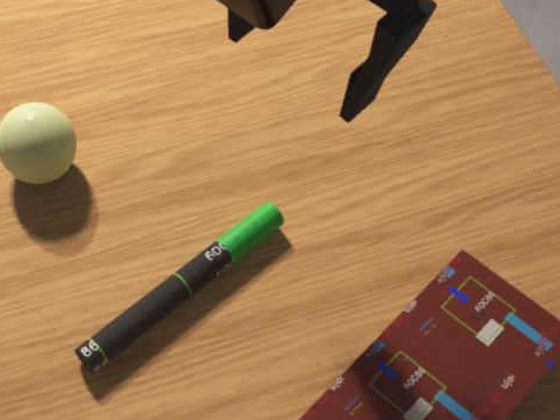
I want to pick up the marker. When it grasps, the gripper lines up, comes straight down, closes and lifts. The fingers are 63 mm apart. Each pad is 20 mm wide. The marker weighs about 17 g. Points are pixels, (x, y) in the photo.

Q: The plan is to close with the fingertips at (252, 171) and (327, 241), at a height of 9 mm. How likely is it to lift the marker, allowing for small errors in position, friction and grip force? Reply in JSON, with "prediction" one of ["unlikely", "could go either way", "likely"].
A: {"prediction": "could go either way"}
